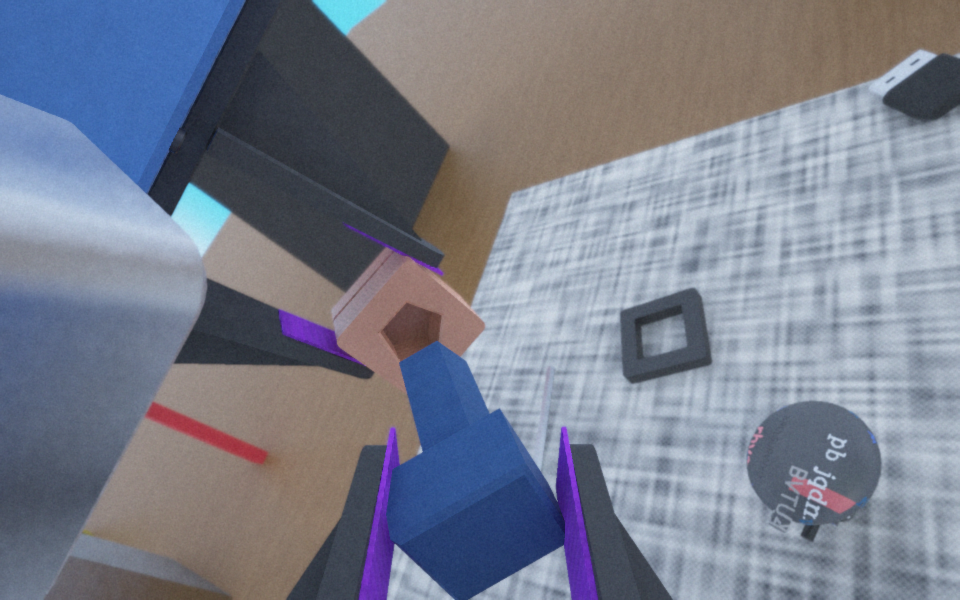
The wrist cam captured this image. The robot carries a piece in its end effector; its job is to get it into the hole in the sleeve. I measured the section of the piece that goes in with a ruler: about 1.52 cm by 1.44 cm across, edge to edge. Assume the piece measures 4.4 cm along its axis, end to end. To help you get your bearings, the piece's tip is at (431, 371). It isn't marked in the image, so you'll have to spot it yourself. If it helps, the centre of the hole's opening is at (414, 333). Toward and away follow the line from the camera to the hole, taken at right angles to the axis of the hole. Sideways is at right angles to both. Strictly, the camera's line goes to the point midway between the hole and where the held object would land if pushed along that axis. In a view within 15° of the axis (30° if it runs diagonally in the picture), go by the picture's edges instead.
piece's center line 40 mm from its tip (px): (483, 520)
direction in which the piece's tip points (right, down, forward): [-0.28, -0.49, 0.83]
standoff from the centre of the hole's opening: 26.0 mm
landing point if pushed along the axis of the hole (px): (409, 329)
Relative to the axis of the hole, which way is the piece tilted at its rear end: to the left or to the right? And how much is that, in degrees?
left, 6°
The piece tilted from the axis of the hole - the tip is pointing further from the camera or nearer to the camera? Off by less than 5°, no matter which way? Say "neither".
nearer
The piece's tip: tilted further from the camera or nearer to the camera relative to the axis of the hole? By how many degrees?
nearer, 10°
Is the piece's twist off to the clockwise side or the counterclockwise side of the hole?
clockwise
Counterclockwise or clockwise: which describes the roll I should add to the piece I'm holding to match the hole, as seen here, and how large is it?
Counterclockwise, 17°.
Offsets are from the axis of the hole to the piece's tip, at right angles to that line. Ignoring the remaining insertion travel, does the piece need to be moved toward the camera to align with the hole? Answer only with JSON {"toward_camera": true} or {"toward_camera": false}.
{"toward_camera": false}
